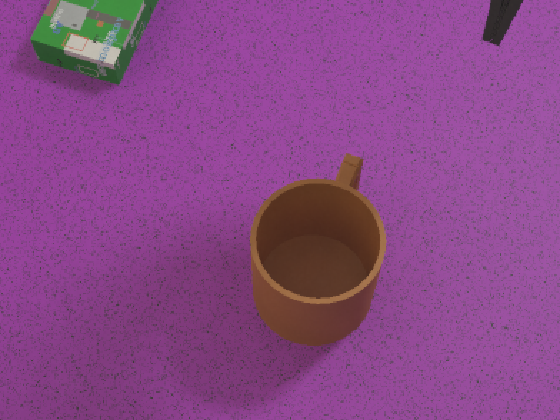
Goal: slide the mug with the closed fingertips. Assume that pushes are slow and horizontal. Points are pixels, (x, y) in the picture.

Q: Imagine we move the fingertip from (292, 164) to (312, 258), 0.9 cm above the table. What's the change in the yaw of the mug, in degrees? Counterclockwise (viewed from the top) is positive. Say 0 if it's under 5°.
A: 0
